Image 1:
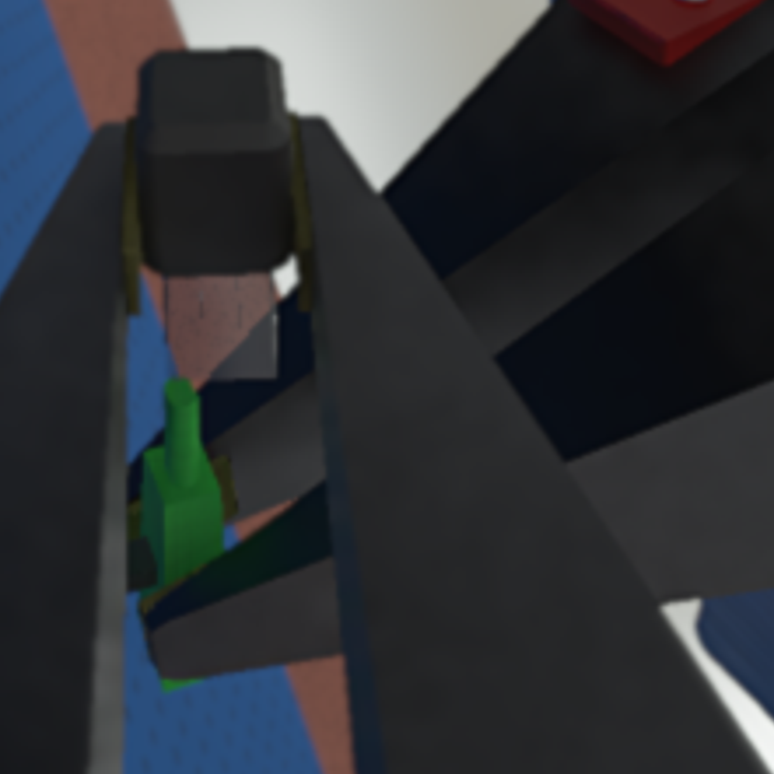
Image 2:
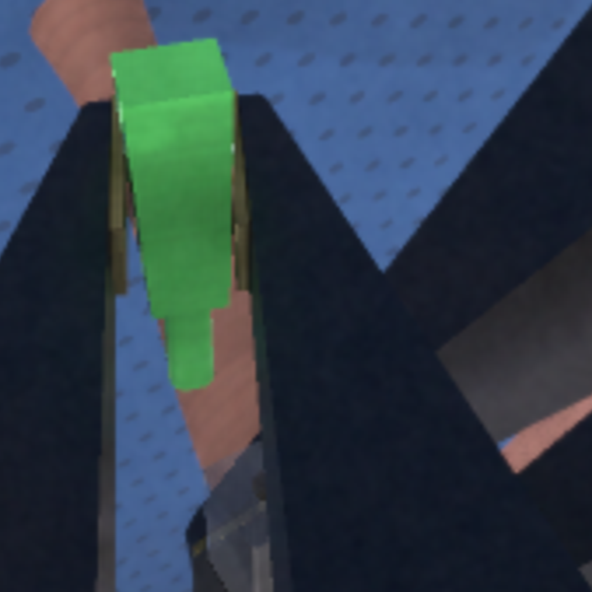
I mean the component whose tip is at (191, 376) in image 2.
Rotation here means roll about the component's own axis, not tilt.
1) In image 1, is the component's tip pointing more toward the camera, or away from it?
toward
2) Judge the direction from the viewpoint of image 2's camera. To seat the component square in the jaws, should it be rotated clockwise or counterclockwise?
clockwise
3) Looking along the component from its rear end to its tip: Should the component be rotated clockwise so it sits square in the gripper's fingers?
yes
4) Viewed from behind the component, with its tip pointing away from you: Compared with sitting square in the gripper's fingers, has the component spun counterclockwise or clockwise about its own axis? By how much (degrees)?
counterclockwise, 8 degrees
